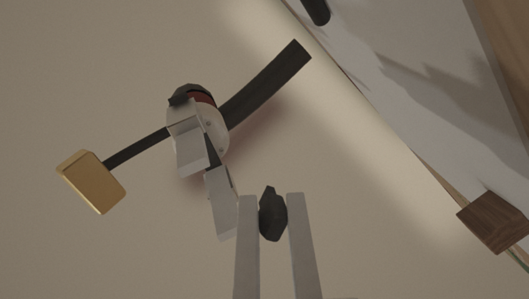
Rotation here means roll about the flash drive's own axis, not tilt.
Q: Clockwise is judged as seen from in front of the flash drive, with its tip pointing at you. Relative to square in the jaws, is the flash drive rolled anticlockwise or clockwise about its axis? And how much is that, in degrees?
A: Anticlockwise, 27°
